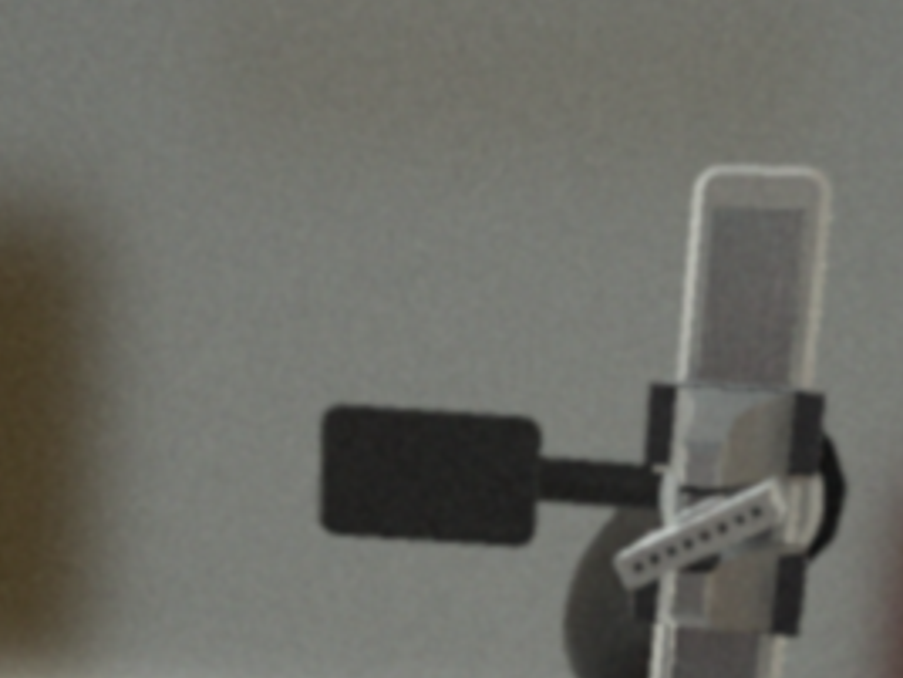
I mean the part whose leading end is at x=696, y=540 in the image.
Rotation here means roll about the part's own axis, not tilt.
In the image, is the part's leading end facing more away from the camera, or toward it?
Toward
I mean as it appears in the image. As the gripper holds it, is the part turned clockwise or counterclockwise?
Counterclockwise
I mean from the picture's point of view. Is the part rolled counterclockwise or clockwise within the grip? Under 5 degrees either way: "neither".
Counterclockwise
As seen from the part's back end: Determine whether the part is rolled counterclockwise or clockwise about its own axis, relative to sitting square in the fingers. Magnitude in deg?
30.0 degrees clockwise
